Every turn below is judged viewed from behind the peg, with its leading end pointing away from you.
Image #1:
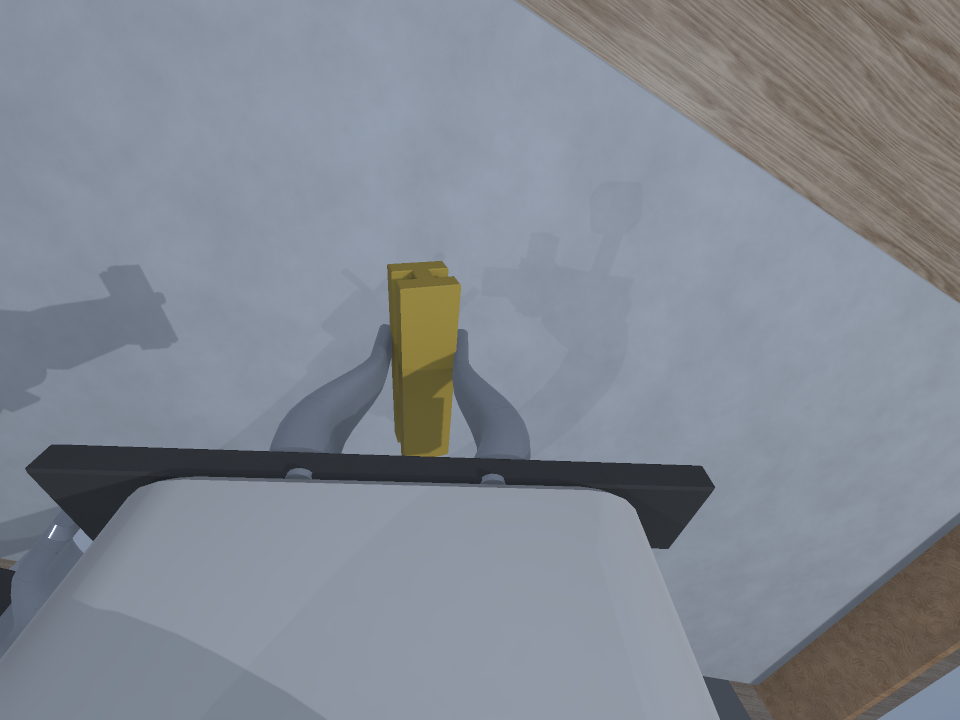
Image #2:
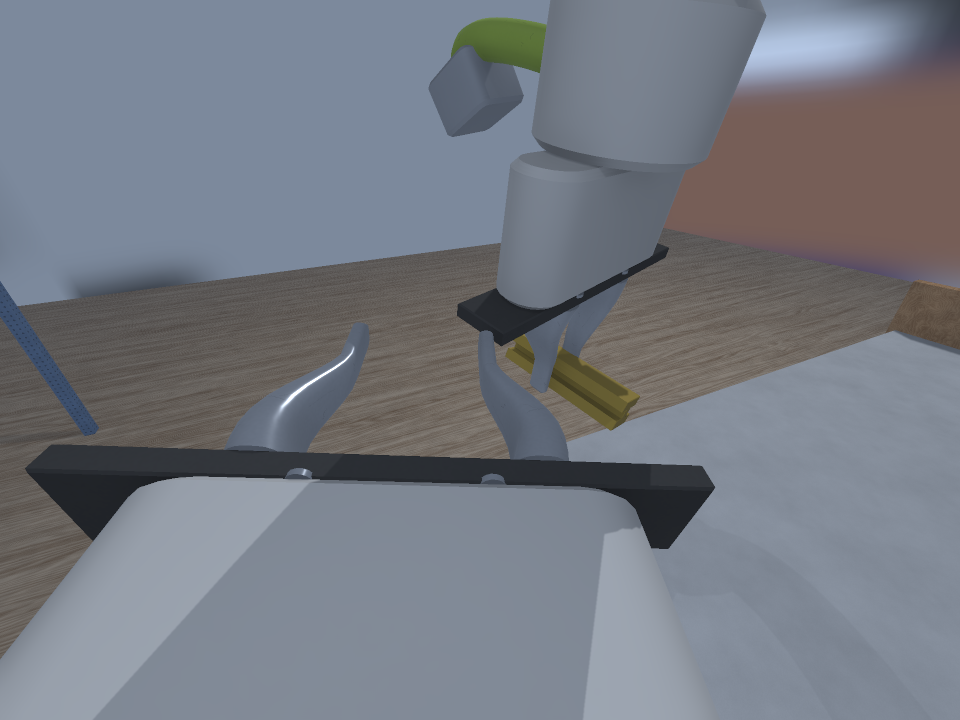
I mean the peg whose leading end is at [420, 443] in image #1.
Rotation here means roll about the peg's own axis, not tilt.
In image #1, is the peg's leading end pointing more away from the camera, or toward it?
away
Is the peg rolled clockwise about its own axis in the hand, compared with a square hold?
no
